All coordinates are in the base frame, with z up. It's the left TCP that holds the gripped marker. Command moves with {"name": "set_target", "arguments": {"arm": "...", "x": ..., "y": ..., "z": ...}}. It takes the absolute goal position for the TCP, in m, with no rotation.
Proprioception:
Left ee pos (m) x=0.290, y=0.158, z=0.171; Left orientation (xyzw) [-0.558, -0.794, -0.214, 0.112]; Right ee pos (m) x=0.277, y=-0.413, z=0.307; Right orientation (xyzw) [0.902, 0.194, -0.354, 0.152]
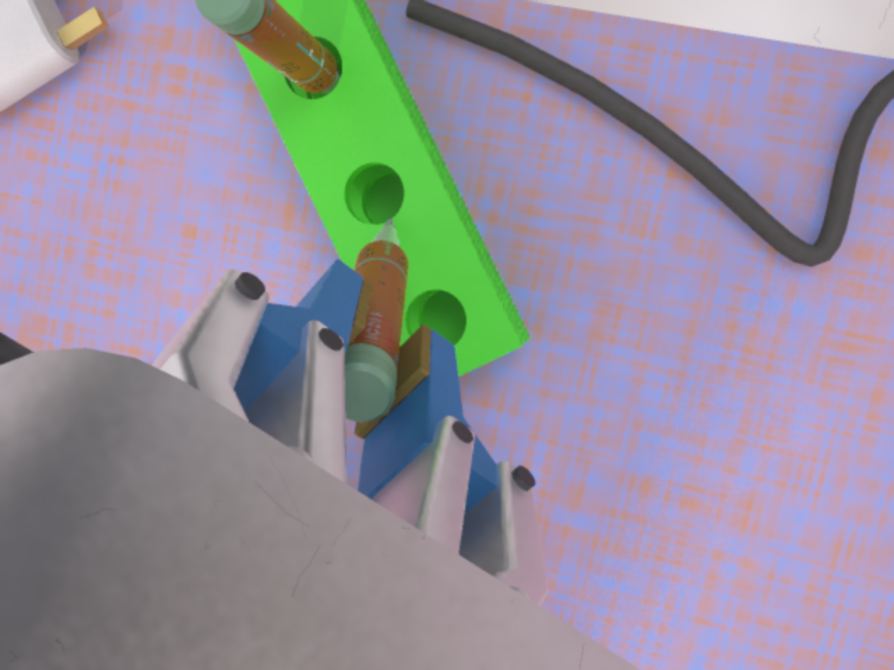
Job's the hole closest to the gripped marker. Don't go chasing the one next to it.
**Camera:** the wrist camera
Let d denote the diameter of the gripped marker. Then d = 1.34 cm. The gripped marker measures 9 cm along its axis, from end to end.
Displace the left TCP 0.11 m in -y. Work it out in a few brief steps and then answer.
Now at x=0.290, y=0.158, z=0.171
Move by x=0.000, y=-0.110, z=0.000
x: 0.290 + 0.000 = 0.290
y: 0.158 - 0.110 = 0.048
z: 0.171 + 0.000 = 0.171
So: {"name": "set_target", "arguments": {"arm": "left", "x": 0.290, "y": 0.048, "z": 0.171}}
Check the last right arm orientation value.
[0.902, 0.194, -0.354, 0.152]
